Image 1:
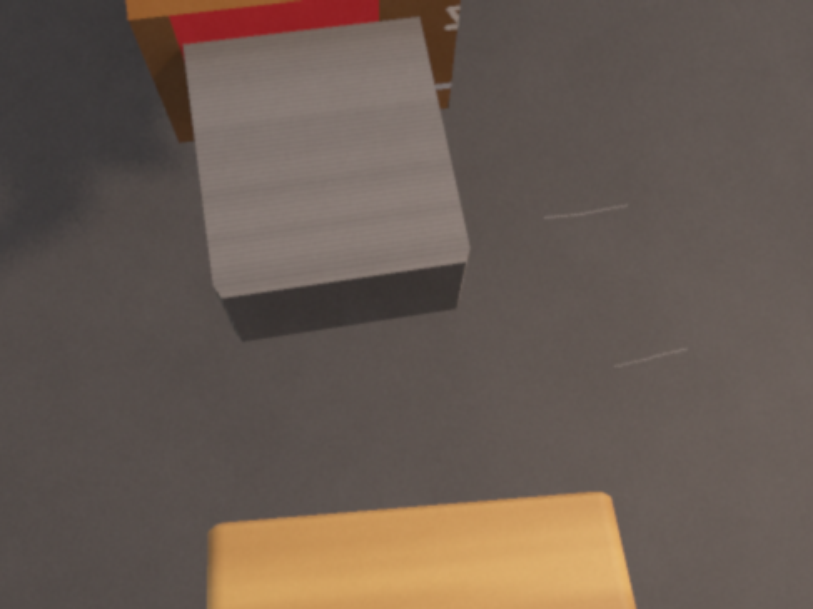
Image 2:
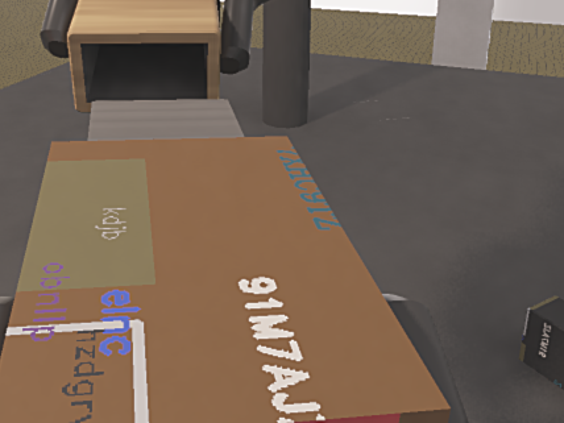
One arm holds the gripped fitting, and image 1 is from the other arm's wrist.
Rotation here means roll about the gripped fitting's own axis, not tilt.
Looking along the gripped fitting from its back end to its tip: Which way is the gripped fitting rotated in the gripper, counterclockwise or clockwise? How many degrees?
1.2 deg clockwise

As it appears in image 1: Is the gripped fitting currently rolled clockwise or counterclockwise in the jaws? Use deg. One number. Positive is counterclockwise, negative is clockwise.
+1.2

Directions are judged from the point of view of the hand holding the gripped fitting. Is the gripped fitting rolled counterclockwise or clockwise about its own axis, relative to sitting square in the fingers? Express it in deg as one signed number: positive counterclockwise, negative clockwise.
-1.2

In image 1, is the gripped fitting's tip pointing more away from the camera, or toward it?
toward
